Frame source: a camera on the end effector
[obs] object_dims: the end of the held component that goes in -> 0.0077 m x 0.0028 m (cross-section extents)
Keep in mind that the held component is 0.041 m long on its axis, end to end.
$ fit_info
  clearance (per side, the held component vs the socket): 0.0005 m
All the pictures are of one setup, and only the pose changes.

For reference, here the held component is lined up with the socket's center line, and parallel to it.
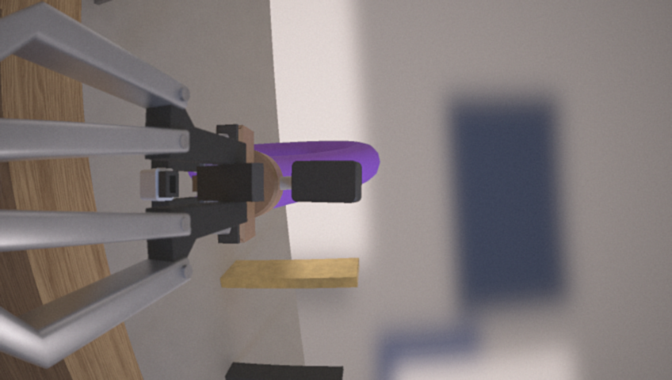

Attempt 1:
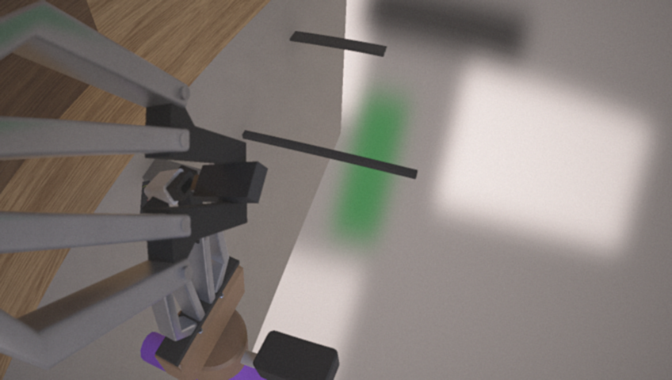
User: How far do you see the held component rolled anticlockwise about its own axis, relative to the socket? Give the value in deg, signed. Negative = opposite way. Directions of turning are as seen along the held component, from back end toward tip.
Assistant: 27.8

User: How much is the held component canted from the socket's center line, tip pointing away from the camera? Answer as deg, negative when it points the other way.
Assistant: 4.1

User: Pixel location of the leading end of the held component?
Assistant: (194, 183)

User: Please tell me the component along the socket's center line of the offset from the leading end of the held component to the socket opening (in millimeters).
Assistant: 5.4

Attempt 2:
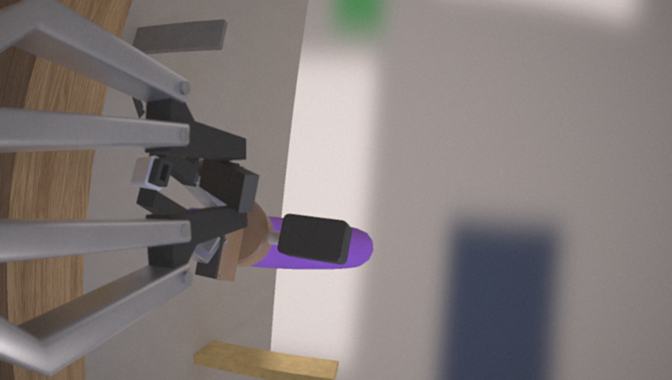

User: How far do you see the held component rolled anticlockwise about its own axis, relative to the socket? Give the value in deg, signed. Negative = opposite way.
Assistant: 18.6

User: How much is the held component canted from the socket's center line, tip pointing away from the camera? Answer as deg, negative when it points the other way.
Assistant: 12.1

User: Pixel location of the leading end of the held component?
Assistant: (201, 167)

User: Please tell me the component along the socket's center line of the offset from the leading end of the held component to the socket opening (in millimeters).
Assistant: 26.1

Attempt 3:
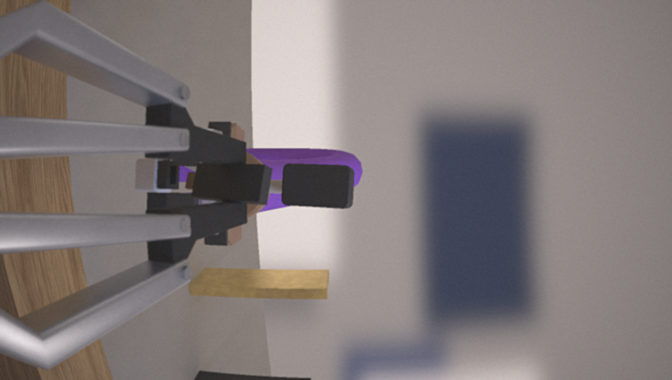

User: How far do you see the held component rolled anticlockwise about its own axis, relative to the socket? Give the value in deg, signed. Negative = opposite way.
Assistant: -11.4

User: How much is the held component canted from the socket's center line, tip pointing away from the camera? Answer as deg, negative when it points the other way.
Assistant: -8.2

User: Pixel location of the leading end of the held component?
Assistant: (188, 180)

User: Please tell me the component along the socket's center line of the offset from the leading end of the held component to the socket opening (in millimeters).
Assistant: 8.3

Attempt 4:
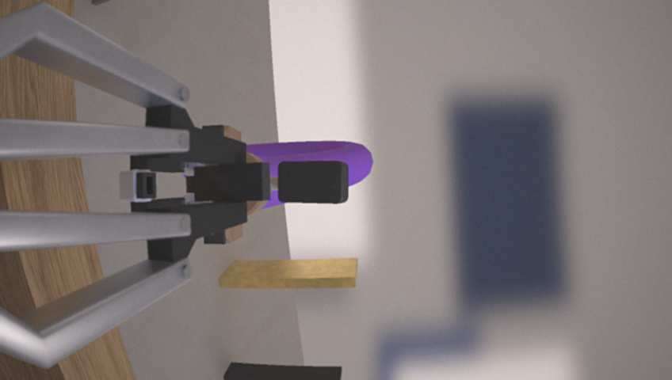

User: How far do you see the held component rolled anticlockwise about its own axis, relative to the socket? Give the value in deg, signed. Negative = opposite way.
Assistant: 0.0

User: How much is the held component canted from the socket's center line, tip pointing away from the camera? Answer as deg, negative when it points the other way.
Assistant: -13.2

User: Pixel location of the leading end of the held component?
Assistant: (187, 184)

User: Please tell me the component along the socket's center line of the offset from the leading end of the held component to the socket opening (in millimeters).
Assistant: 29.0

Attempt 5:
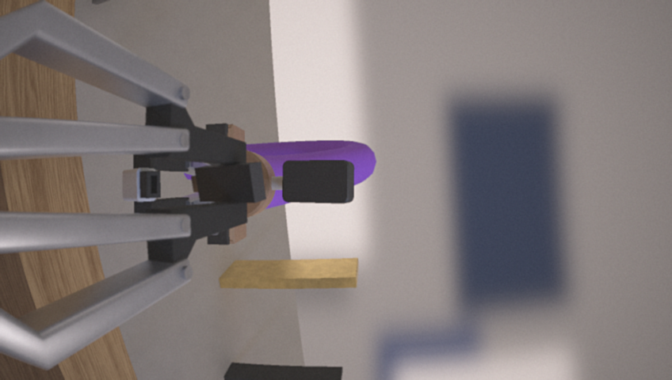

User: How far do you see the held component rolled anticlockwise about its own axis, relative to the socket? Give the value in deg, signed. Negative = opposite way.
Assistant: 10.9

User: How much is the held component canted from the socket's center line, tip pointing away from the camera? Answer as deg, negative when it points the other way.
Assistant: 0.0

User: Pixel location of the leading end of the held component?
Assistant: (194, 183)

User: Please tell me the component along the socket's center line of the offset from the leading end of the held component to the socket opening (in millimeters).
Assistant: 20.7

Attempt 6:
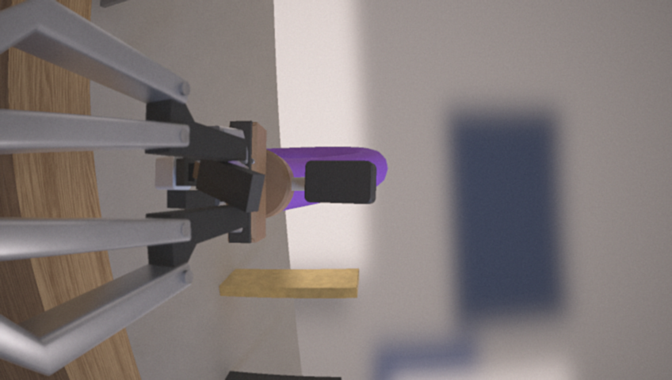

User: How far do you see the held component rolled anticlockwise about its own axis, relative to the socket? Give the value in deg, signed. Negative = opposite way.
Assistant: 2.0

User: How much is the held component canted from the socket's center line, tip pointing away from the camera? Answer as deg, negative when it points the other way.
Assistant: 2.9

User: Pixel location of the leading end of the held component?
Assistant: (196, 169)

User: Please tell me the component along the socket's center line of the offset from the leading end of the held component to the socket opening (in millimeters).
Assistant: 4.3
